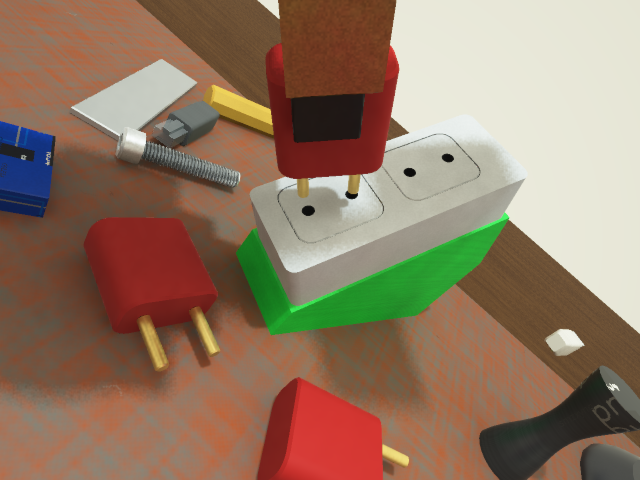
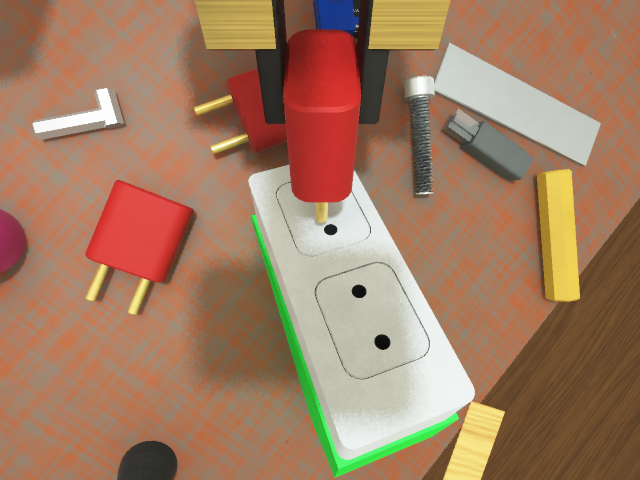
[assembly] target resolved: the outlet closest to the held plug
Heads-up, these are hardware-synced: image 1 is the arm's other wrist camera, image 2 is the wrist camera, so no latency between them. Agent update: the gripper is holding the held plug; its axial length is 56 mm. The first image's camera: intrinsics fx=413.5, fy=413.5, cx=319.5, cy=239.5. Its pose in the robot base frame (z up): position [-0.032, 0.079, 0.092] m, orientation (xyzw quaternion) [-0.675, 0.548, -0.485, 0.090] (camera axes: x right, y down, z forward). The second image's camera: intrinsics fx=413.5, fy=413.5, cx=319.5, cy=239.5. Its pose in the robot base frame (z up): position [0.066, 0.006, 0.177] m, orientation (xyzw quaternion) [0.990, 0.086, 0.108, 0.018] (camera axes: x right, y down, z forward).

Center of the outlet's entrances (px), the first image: (330, 202)
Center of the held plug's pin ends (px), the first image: (328, 192)
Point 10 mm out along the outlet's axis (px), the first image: (330, 185)
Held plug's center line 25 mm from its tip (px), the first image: (329, 143)
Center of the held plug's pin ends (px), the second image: (321, 198)
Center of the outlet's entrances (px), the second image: (322, 210)
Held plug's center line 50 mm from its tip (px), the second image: (321, 83)
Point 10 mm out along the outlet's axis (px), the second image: (322, 194)
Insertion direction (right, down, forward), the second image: [0.00, 0.55, 0.84]
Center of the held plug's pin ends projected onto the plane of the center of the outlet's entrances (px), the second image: (321, 208)
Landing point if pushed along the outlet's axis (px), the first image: (328, 203)
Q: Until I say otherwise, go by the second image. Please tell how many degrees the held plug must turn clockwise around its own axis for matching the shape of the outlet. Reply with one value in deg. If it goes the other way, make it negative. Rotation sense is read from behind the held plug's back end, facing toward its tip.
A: -20
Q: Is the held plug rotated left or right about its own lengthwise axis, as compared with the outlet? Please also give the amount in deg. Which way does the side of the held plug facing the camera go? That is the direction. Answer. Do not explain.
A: Left, 20 degrees
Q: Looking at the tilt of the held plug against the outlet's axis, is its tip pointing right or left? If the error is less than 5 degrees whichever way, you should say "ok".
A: ok
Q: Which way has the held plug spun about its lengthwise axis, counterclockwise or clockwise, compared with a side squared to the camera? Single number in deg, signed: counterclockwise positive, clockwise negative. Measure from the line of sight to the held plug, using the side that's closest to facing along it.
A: 0
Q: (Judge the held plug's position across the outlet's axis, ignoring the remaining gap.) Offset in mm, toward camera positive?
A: -0.9 mm
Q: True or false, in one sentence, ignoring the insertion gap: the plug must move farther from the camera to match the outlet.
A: False, it must not move farther from the camera.
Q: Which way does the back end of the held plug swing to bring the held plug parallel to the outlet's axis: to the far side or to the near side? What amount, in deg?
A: 0 degrees
